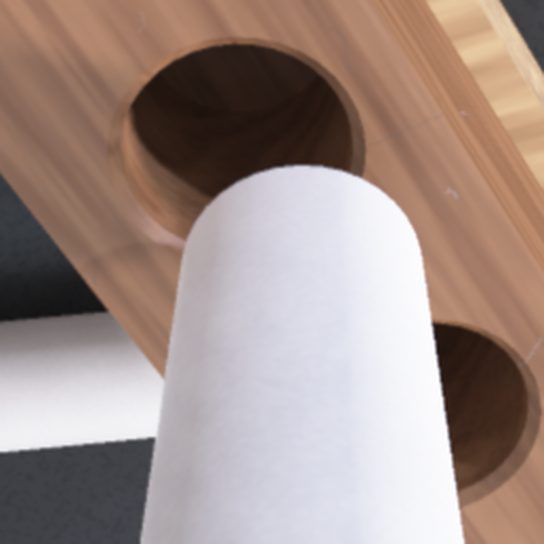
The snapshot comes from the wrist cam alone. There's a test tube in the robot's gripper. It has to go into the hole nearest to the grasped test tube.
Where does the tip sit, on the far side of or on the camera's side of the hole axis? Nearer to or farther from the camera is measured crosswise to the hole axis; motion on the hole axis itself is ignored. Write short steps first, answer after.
Tip at (301, 267), hole at (237, 155)
Gap along the axis ≈ 9.9 mm
Pushed straight in, it lands at (298, 215)
Its miss has a component of 61.6 px away from the camera
Scale that way ≈ 8.64 px/mm
Offset = 61.6 / 8.64 = 7.1 mm
So: far side

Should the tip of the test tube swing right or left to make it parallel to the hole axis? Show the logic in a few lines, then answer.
Tip at (301, 267)
30 mm back along its center line: (302, 477)
If it were straight, that would be at (314, 477)
The difference has a component of 12.7 px left
At about 12.99 px/mm, that's 12.7 / 12.99 = 1.0 mm
Its back end leans asin(1.0 / 30) = 2° that way, so its tip points right
So: left

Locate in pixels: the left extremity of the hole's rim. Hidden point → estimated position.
(119, 159)

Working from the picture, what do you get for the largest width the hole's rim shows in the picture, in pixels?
234

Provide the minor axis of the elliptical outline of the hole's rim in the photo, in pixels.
207

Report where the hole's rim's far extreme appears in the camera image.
(240, 256)

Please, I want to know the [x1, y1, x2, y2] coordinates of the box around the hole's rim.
[119, 49, 352, 256]
